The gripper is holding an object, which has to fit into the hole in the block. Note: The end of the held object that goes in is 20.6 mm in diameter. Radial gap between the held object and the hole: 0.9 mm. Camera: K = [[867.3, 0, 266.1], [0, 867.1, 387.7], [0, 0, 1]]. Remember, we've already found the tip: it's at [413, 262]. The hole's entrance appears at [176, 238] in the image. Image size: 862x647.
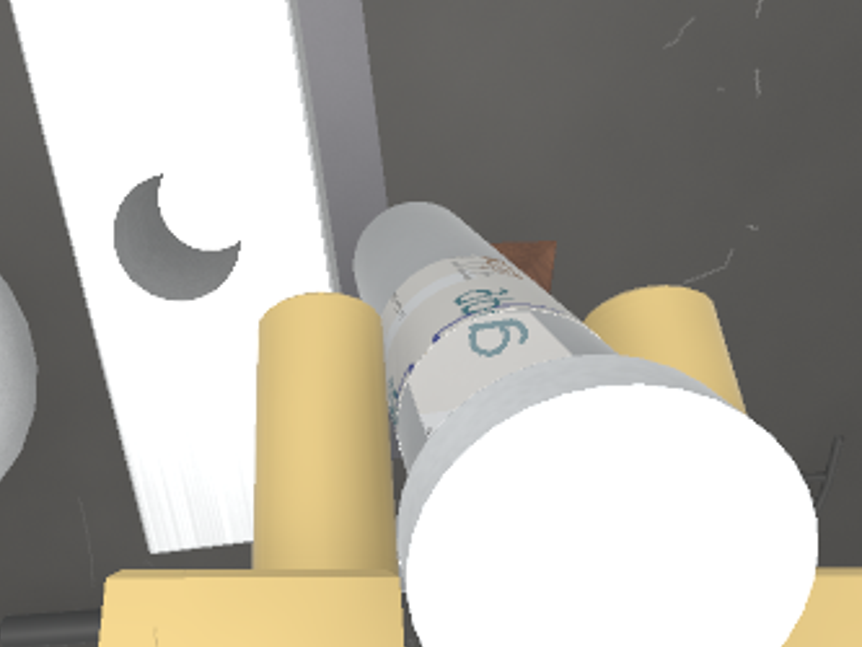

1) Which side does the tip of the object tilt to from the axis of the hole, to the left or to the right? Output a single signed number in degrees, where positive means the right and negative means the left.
-1
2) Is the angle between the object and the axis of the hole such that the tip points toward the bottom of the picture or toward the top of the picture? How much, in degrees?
down, 1°
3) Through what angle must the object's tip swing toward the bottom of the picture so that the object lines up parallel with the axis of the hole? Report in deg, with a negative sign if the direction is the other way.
-1
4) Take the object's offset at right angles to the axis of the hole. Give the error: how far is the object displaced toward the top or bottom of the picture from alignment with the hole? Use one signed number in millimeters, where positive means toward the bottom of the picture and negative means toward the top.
+3.4 mm
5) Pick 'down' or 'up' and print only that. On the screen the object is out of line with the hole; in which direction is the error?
down
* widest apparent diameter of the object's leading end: 111 px
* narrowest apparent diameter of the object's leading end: 105 px
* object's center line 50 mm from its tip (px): [464, 344]
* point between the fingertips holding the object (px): [480, 322]
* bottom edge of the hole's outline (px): [178, 301]
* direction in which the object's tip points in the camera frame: [0.04, -0.33, 0.94]
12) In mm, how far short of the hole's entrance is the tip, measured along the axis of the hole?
Unclear when looking along the axis: roughly 0 to 5 mm. A side view would settle it.
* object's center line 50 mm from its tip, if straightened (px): [454, 354]
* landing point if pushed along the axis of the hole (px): [413, 261]
